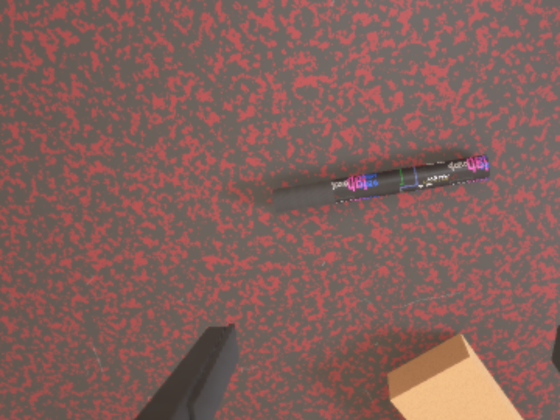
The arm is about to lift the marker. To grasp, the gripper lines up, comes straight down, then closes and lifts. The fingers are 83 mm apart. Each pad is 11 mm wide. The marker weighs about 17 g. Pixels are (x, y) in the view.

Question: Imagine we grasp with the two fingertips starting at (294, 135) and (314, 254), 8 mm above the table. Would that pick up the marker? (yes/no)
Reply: yes
